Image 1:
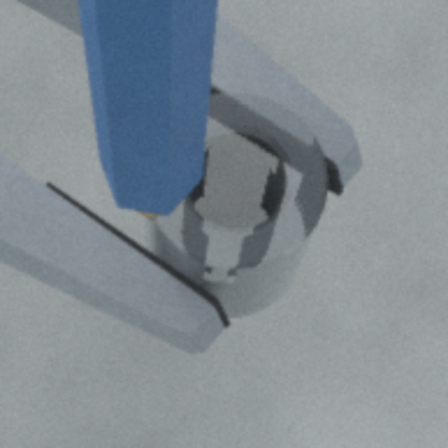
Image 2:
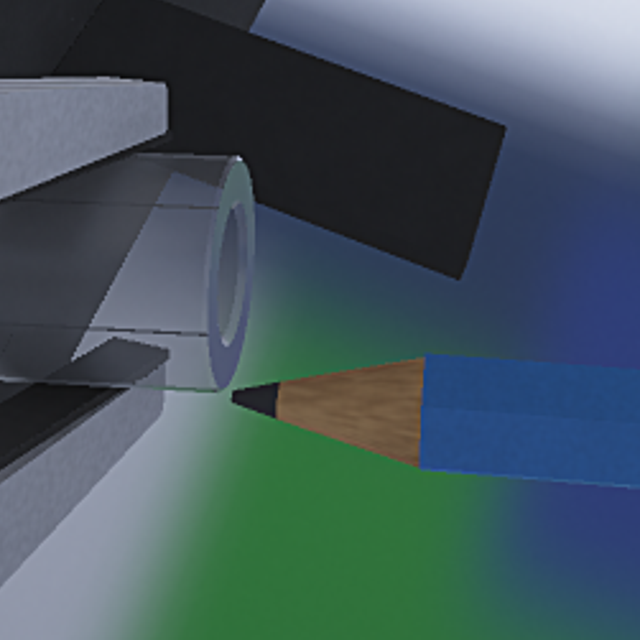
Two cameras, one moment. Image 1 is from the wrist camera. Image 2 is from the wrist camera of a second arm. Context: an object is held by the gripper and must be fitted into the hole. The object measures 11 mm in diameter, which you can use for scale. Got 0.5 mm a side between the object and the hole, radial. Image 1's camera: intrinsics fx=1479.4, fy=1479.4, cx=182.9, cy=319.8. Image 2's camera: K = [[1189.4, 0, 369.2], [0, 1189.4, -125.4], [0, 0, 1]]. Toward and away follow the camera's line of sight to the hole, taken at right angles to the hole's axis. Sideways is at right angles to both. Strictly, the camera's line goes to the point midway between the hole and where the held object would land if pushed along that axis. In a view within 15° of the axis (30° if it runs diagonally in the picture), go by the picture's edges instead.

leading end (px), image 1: (152, 215)
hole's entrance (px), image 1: (236, 178)
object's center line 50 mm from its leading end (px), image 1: (148, 54)
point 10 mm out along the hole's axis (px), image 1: (241, 150)
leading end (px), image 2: (232, 396)
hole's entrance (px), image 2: (233, 271)
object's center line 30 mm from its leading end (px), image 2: (554, 422)
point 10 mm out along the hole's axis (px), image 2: (334, 276)
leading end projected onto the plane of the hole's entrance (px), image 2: (221, 395)
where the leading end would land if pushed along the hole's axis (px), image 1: (152, 217)

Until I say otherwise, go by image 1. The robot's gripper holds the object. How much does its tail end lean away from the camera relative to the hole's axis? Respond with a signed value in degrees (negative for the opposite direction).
-1.3

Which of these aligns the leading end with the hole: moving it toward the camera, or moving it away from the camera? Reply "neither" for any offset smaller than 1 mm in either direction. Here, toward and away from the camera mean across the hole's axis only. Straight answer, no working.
away

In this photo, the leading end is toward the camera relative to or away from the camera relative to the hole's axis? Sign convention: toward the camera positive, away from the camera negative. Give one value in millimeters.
5.9

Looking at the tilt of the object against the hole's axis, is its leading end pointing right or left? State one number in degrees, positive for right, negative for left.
0.4

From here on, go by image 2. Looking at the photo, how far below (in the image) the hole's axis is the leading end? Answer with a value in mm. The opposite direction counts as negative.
11.2

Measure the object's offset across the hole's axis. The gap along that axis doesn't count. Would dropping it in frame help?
No
